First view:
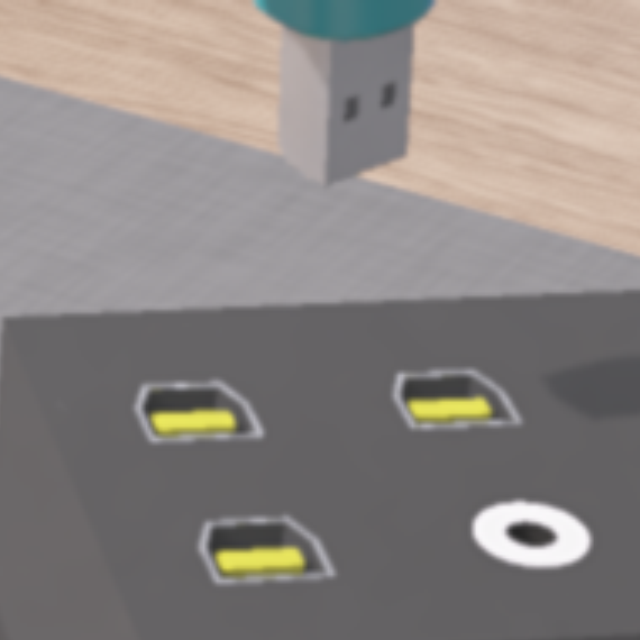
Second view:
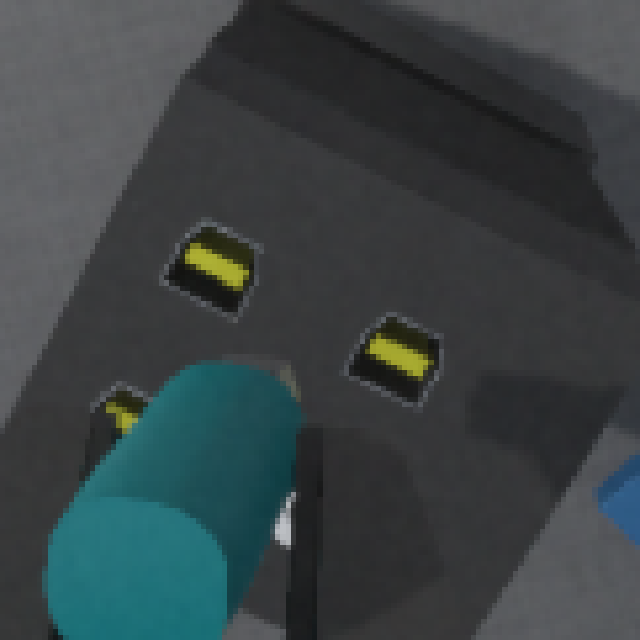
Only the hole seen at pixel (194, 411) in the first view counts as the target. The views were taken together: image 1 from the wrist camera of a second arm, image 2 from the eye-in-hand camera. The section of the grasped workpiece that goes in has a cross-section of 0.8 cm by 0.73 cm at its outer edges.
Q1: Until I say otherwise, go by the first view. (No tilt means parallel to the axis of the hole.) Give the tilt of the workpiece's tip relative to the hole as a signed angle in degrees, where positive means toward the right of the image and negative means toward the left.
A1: +5°

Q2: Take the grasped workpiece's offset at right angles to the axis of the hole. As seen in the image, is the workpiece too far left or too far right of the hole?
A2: Too far right

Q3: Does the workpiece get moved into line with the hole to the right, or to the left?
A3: left

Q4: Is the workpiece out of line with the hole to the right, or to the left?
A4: right

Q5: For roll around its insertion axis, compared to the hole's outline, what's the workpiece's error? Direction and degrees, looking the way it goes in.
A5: Counterclockwise 23°

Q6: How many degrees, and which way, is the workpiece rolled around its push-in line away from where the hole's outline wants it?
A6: 23° counterclockwise.
